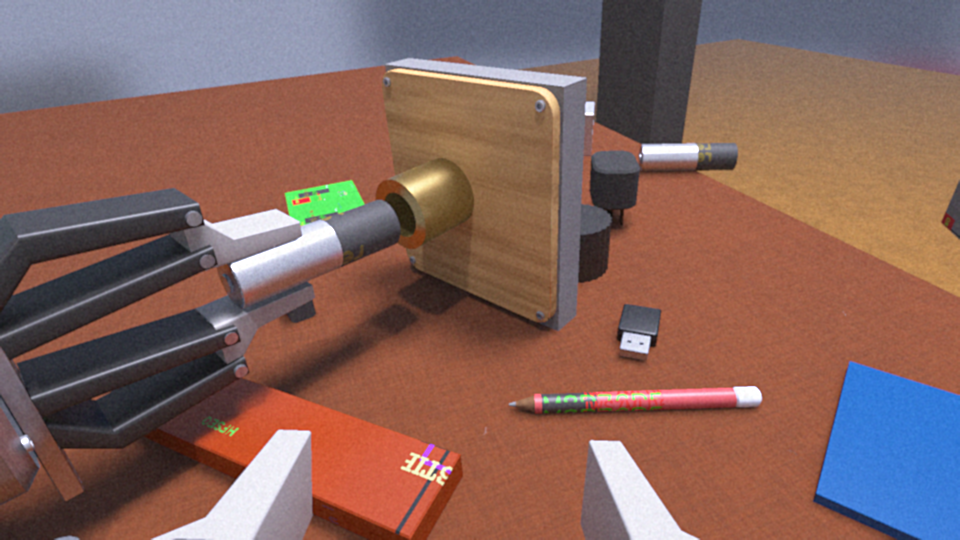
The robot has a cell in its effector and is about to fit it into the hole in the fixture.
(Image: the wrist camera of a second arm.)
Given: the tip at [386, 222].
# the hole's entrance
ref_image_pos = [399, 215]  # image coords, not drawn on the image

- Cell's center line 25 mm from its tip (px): [337, 241]
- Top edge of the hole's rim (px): [388, 193]
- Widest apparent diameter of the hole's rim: 48 px
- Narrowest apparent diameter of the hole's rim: 26 px
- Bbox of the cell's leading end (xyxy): [371, 199, 401, 244]
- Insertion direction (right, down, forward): [0.66, -0.43, 0.62]
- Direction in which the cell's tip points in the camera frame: [0.70, -0.36, 0.62]
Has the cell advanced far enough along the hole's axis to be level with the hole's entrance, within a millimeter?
No
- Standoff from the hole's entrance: 9 mm
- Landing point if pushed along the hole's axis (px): [401, 215]
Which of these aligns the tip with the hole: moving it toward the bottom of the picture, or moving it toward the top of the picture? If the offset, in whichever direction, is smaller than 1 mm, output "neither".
neither
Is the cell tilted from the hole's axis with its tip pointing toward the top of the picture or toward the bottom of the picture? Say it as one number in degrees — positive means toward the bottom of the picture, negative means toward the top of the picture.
4.0
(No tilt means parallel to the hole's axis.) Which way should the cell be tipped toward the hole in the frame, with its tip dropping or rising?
rising
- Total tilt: 4.1 degrees
